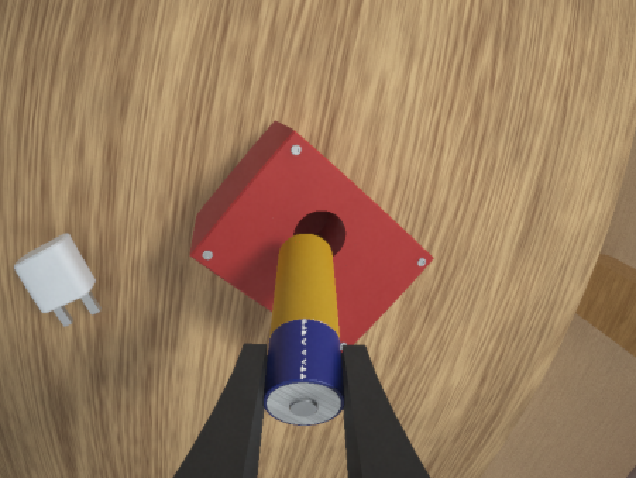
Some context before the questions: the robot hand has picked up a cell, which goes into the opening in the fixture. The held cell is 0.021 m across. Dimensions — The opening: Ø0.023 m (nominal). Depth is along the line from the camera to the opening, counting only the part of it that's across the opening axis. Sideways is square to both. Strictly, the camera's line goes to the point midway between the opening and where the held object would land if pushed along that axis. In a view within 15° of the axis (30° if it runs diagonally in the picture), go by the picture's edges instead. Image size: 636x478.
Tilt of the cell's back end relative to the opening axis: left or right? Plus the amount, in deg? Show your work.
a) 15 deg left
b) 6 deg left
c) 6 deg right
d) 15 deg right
Tip at (305, 256)
50 mm back along its center line: (304, 350)
If it were straight, that would be at (341, 325)
The difference has a component of 45.5 px left
At about 3.49 px/mm, that's 45.5 / 3.49 = 13.0 mm
Its back end leans asin(13.0 / 50) = 15° that way, so its tip points right
So: a
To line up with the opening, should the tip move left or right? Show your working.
Tip at (305, 256), opening at (319, 236)
Gap along the axis ≈ 12.3 mm
Pushed straight in, it lands at (299, 245)
Its miss has a component of 21.6 px left
Scale that way ≈ 2.38 px/mm
Offset = 21.6 / 2.38 = 9.1 mm
So: Right
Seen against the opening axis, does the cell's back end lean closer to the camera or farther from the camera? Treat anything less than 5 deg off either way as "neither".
neither
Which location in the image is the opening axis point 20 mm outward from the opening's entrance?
(332, 255)
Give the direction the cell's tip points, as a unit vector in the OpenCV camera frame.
[0.02, -0.47, 0.88]
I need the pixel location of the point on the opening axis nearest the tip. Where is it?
(327, 247)
